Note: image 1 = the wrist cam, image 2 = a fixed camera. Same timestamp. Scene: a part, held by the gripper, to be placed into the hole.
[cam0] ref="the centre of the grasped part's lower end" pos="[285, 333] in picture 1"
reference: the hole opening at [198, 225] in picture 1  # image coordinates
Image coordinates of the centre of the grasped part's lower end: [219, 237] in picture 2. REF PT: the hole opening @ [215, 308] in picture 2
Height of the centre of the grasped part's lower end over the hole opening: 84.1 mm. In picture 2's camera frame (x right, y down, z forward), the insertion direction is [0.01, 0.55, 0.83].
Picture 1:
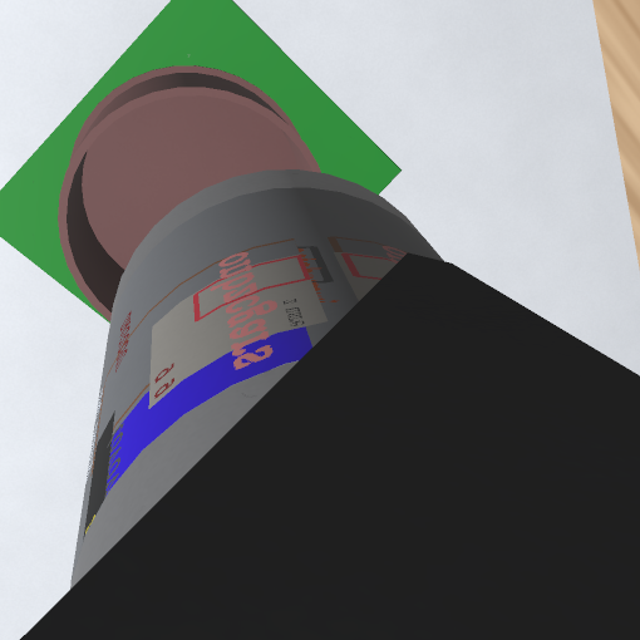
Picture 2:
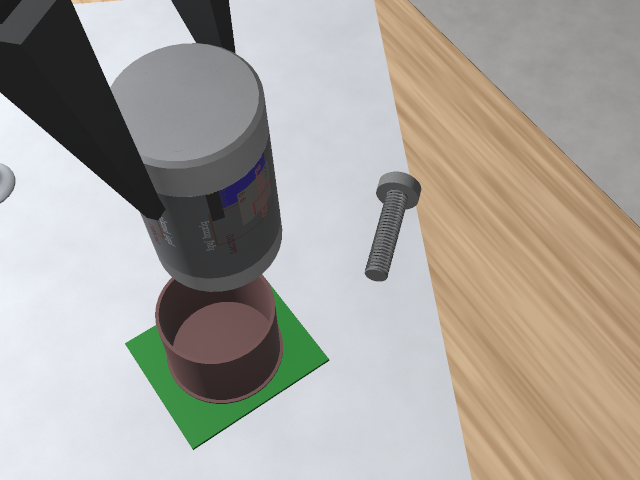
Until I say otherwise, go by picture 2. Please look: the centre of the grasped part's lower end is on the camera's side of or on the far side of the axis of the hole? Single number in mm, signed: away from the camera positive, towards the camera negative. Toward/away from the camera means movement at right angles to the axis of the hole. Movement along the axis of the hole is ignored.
-8.4
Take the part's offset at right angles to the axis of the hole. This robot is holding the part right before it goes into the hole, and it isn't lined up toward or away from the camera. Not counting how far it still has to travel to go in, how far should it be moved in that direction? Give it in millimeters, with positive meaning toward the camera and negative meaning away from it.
-8.4 mm
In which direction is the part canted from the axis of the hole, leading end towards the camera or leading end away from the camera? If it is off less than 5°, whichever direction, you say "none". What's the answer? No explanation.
none
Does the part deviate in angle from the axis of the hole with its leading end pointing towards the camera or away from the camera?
away
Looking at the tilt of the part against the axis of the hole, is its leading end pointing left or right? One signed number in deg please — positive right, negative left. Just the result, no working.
+2
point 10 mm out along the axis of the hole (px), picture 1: [199, 233]
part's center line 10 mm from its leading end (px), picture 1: [291, 354]
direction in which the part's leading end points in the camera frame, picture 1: [-0.20, -0.38, 0.90]
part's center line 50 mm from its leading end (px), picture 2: [204, 180]
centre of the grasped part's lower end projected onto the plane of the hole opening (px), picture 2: [235, 316]
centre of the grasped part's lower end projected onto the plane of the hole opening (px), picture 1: [249, 235]
